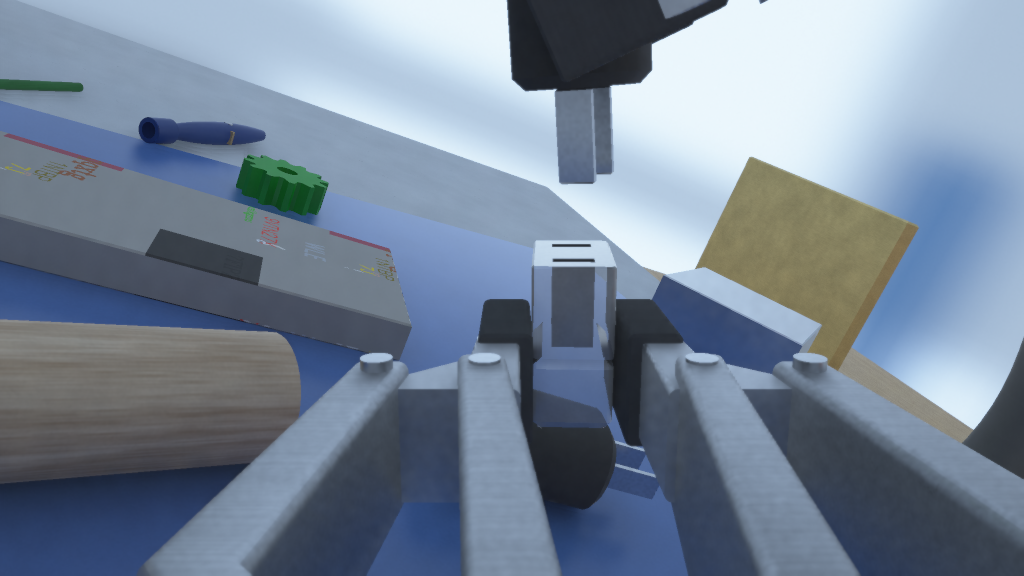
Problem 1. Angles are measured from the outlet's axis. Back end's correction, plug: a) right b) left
a
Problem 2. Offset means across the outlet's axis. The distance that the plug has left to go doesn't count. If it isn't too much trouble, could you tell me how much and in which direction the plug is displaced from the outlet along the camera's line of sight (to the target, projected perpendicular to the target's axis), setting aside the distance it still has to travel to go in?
1.5 mm toward the camera
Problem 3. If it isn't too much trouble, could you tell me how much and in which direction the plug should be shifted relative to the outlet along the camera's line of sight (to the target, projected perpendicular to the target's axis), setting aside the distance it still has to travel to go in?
1.5 mm away from the camera
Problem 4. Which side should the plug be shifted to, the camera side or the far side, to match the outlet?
The far side, 1.5 mm.
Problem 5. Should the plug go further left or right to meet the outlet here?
left
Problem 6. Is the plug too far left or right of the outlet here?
right
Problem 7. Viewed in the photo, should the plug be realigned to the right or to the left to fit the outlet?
Left
